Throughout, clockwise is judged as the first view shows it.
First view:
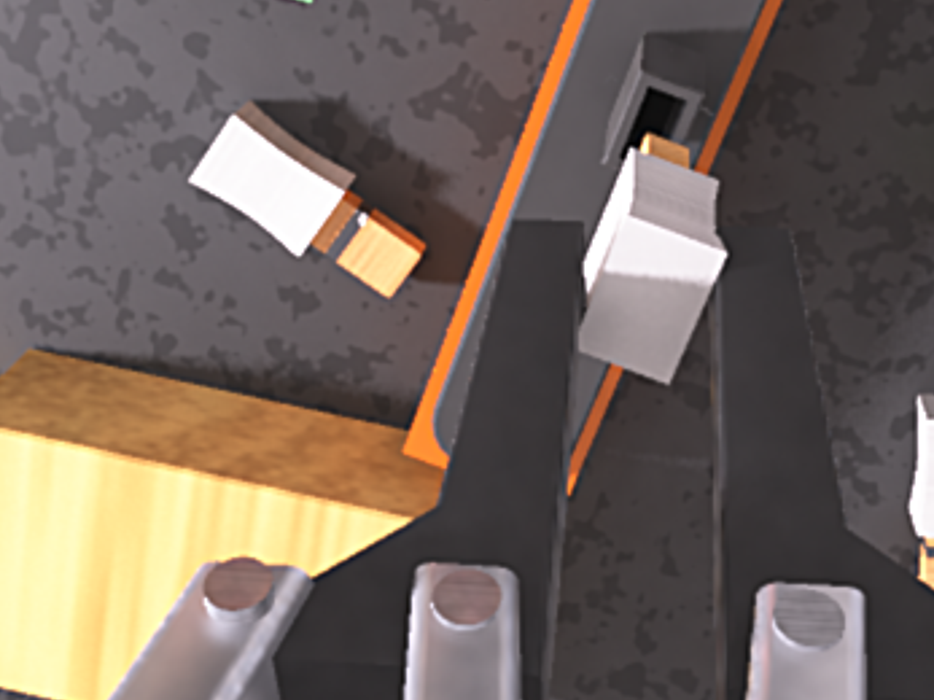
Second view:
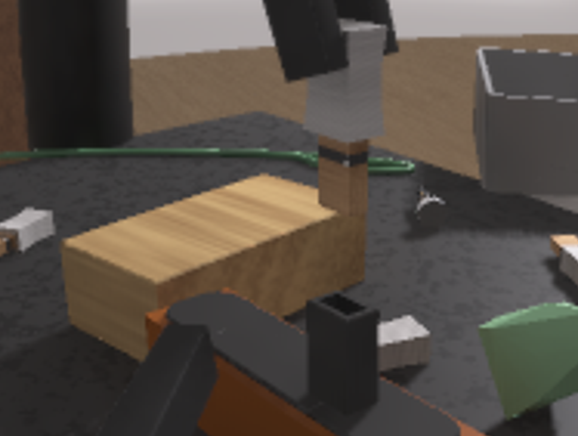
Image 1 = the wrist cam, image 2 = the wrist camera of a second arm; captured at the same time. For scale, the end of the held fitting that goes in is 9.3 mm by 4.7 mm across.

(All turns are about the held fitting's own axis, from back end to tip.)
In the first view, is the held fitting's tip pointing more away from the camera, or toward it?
Away

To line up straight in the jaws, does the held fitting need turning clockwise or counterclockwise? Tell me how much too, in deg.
Counterclockwise, 20°

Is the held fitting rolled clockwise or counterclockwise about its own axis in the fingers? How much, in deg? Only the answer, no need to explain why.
Clockwise, 20°
